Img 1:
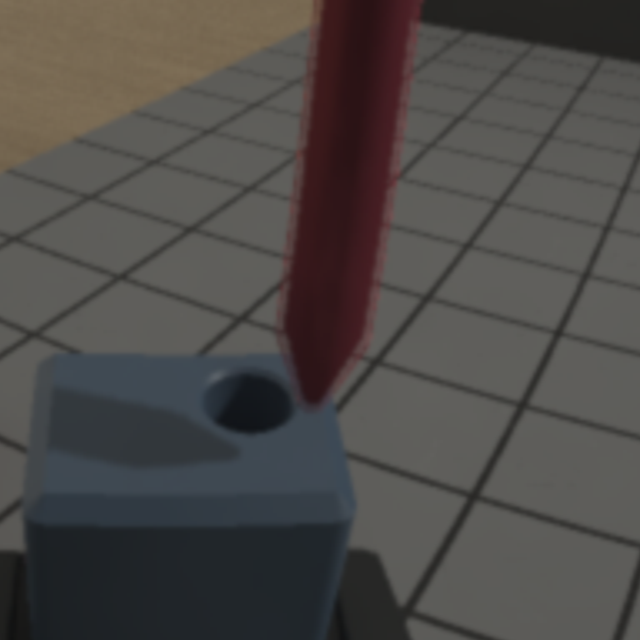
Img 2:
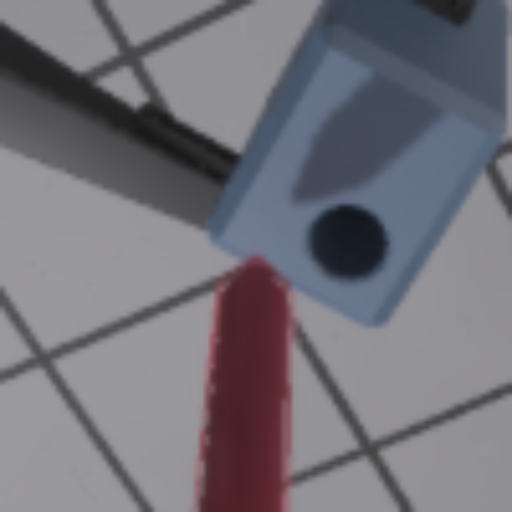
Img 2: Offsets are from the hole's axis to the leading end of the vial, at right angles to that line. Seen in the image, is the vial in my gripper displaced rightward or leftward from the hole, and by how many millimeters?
Leftward, 8.8 mm
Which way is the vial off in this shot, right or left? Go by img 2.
It's off to the left.
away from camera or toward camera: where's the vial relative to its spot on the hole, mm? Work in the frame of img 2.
away from camera, 2.5 mm
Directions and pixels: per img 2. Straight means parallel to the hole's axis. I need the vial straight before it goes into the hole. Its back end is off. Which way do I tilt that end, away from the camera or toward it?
Toward the camera.
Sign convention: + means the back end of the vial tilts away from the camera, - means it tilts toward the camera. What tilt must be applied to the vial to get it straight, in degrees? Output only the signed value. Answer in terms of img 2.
-4.7
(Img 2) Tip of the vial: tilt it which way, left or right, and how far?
8.7° to the right
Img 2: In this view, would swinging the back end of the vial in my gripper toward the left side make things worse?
No
